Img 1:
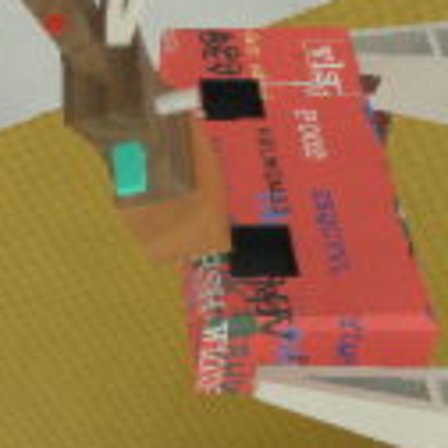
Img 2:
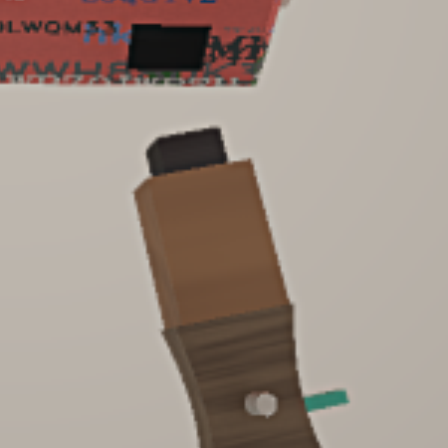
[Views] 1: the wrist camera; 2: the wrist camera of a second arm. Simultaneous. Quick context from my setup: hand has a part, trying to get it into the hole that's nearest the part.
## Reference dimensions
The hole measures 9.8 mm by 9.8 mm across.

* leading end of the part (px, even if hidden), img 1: (197, 230)
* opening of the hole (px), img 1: (260, 250)
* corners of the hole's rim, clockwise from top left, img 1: (223, 225), (287, 224), (298, 275), (232, 276)
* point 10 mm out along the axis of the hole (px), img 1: (267, 205)
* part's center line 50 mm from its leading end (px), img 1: (87, 42)
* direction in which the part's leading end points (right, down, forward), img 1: [0.35, 0.60, 0.72]
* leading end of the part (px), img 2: (181, 138)
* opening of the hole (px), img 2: (167, 48)
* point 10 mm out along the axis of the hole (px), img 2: (174, 112)
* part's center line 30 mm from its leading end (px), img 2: (238, 371)
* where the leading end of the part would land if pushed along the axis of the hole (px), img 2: (176, 92)
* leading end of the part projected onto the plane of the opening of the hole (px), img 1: (194, 263)
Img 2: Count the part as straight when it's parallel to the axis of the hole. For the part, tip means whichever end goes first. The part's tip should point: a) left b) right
b
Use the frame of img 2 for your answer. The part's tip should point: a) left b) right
b
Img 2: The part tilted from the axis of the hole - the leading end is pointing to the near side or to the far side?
near side
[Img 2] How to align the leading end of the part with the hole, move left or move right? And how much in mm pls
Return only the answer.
left, 1 mm
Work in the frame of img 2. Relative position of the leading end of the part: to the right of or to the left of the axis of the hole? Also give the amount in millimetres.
right, 1 mm
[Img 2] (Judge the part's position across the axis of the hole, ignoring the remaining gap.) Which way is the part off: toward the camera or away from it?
Away from the camera, 10 mm.
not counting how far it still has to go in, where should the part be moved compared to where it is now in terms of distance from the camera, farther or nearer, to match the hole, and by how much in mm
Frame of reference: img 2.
nearer, 10 mm
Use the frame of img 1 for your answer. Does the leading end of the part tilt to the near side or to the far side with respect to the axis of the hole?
far side
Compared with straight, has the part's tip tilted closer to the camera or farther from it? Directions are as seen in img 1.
Farther from the camera.
